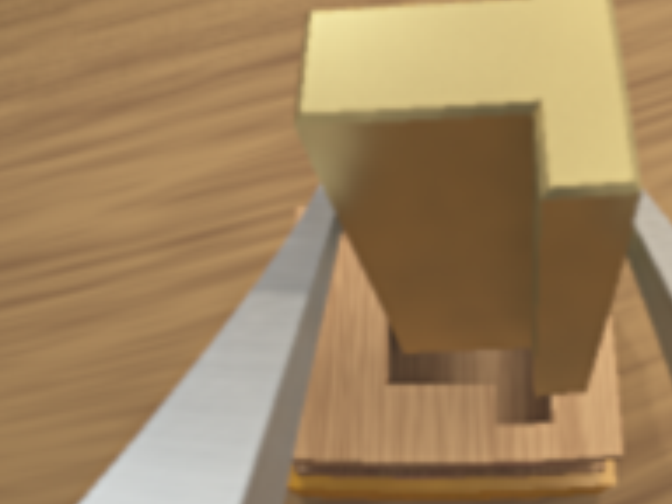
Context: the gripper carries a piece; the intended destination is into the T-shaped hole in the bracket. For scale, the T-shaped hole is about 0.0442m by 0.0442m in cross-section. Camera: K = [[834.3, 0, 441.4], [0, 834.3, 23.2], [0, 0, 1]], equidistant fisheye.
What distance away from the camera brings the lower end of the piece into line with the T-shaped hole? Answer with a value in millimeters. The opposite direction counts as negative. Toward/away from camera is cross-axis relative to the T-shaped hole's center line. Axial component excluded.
+2.2
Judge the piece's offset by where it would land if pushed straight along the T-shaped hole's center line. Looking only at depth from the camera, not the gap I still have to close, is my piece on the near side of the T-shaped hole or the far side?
It's on the near side.
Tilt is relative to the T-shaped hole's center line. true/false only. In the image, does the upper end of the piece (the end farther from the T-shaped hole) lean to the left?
true
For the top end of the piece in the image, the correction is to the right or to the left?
right
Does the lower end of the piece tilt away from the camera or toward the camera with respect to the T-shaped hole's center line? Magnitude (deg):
Away, 1°
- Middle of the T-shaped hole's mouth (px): (468, 347)
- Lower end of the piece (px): (492, 315)
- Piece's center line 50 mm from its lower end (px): (481, 227)
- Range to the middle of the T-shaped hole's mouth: 23.0 cm
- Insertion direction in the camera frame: [0.01, 0.62, 0.78]
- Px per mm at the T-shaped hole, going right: 3.7
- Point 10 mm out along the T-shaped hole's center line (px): (469, 336)
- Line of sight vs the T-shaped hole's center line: 16°
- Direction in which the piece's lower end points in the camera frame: [0.09, 0.62, 0.78]
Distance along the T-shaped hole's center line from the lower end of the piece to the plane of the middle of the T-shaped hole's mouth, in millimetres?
Can't tell exactly from this far: about 28 to 52 mm. A closer look would settle it.
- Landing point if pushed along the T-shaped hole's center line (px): (485, 357)
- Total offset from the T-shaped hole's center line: 5.4 mm
